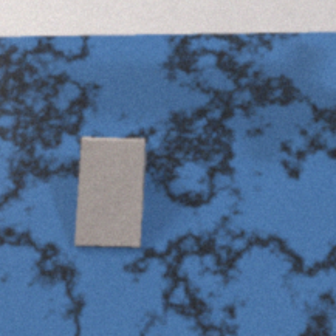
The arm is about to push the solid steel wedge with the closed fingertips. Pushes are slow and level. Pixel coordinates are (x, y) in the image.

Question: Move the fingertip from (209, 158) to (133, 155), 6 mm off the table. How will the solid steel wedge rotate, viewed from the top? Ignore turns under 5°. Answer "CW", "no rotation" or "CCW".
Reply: CCW
